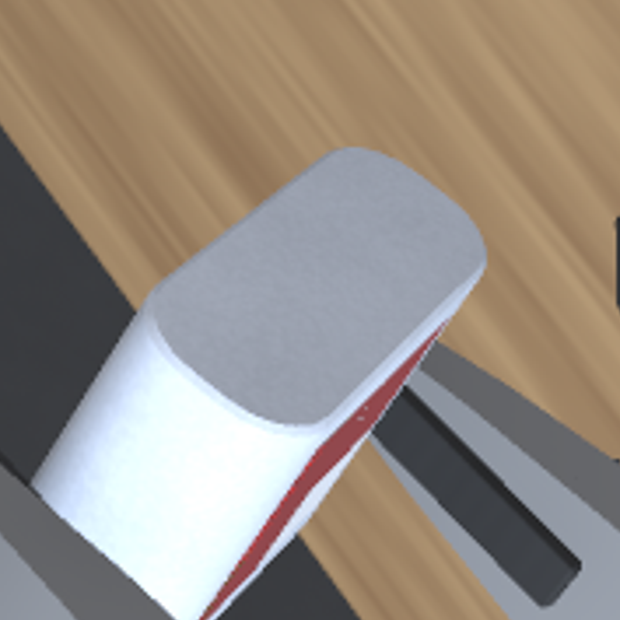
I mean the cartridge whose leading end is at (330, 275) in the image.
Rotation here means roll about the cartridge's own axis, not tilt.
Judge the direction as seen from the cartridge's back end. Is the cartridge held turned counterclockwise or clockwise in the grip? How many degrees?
Clockwise, 12°

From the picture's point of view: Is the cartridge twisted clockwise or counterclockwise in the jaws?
Counterclockwise
